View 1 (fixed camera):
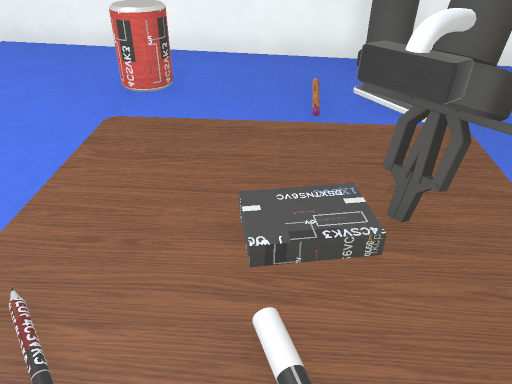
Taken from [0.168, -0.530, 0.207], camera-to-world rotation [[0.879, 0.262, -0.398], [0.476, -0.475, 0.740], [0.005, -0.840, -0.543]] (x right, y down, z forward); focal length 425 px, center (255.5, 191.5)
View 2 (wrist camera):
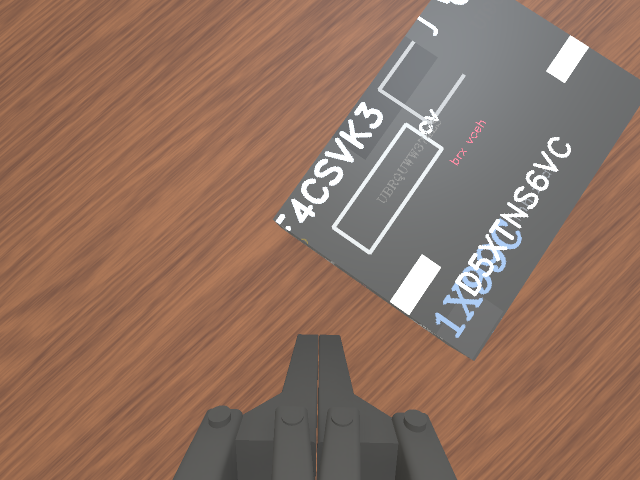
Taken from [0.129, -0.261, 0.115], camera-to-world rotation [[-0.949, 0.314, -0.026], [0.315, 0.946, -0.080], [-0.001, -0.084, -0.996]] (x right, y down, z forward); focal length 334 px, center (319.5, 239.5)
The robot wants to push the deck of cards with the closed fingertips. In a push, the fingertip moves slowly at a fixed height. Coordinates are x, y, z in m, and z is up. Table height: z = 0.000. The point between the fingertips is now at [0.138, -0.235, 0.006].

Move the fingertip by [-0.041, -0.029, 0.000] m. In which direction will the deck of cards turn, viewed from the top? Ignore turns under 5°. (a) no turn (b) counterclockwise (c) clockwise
a
